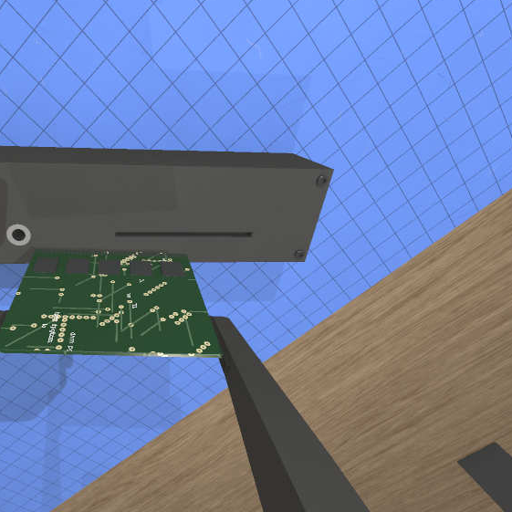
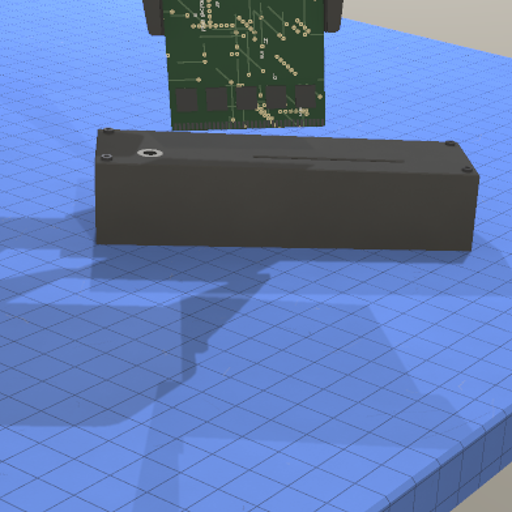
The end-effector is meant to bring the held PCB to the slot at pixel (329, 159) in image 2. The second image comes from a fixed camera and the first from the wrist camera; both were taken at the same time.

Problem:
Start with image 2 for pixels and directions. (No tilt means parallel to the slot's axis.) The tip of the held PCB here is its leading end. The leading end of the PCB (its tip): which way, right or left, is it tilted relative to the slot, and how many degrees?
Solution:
Right, 4°
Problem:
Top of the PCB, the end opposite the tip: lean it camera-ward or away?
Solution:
Away
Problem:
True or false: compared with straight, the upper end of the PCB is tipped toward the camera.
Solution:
True
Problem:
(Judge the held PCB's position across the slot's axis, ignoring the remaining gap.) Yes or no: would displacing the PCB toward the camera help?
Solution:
No
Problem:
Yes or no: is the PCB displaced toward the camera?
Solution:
Yes
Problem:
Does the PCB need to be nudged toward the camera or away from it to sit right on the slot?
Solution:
Away from it
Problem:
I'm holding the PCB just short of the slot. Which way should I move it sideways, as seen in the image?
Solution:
Right.
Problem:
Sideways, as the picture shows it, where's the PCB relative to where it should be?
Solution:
Too far left
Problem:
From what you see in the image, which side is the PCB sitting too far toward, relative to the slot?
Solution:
The left
